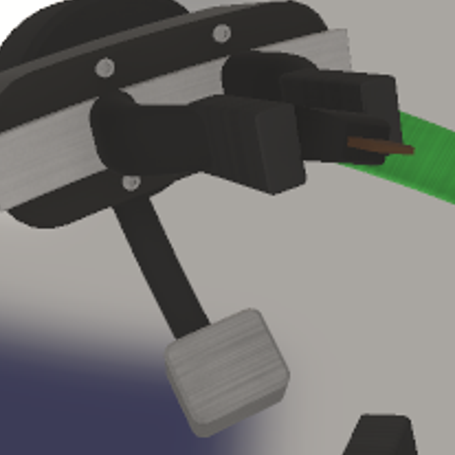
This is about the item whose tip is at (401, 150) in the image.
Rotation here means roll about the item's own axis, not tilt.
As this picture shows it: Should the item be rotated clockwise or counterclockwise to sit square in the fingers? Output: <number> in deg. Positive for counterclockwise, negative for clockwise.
+20
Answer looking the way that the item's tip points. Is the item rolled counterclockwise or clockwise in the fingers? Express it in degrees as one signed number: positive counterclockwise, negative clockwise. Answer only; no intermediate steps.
+20
